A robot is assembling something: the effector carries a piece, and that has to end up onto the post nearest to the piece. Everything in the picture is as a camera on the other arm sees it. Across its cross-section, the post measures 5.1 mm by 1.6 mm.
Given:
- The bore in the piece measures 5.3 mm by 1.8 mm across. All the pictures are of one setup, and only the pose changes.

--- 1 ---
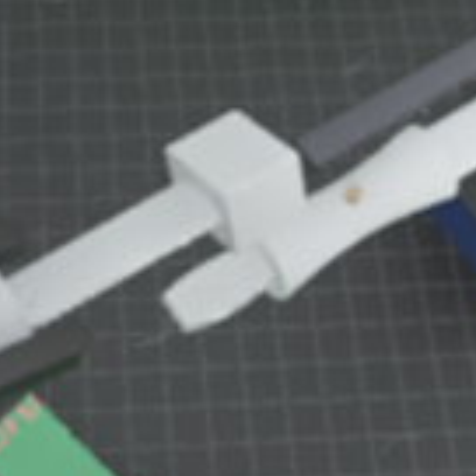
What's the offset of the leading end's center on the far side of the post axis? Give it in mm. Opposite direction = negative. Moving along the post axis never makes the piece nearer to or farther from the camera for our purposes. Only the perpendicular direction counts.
0.8
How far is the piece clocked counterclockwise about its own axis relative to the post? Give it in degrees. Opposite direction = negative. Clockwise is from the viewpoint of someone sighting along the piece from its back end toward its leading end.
26
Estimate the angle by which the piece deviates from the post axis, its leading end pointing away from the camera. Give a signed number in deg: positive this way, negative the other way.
0
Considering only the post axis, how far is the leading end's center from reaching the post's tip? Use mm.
3.6 mm

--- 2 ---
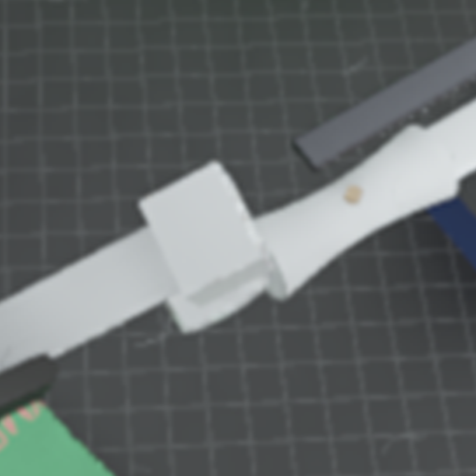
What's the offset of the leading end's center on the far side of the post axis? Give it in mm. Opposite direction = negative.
1.1
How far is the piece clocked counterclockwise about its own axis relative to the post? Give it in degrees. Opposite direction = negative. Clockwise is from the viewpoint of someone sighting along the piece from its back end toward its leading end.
-5
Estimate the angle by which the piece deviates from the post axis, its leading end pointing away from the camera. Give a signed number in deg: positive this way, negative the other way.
-24
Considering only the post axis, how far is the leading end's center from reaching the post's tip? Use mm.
9.7 mm

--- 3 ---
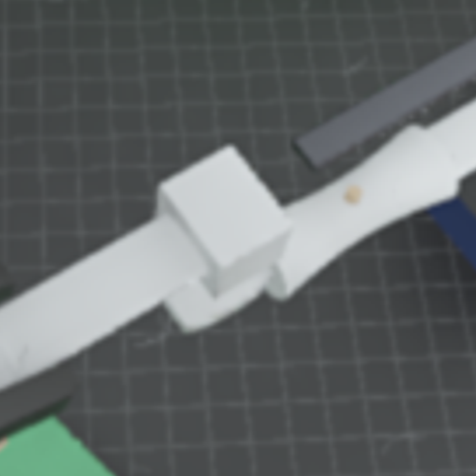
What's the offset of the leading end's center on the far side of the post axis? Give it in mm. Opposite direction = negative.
2.8
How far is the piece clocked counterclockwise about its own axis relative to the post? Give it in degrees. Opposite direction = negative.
0
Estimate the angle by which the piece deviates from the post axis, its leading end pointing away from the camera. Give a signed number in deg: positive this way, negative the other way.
0
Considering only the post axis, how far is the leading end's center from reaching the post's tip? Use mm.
7.0 mm

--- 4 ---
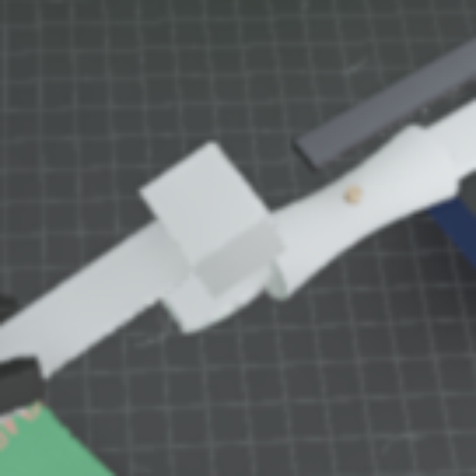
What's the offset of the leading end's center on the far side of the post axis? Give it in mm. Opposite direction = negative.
-1.3
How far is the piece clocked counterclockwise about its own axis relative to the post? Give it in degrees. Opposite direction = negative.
14
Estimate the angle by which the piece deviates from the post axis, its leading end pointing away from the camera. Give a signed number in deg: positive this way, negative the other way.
-16
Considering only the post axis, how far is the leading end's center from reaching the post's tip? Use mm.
9.0 mm

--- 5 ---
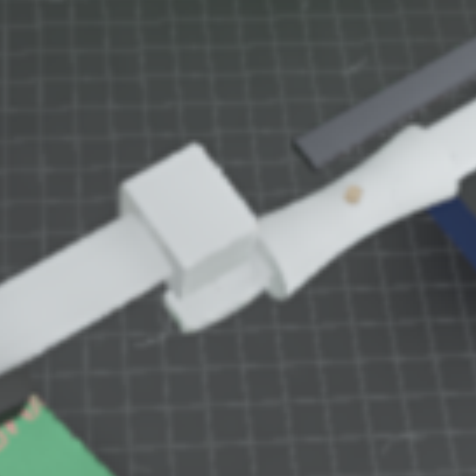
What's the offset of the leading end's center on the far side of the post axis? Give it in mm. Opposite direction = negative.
0.0
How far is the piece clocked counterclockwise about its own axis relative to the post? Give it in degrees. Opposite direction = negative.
0
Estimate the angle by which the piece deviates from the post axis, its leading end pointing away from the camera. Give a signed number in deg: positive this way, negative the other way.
0
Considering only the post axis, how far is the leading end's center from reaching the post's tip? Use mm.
11.6 mm
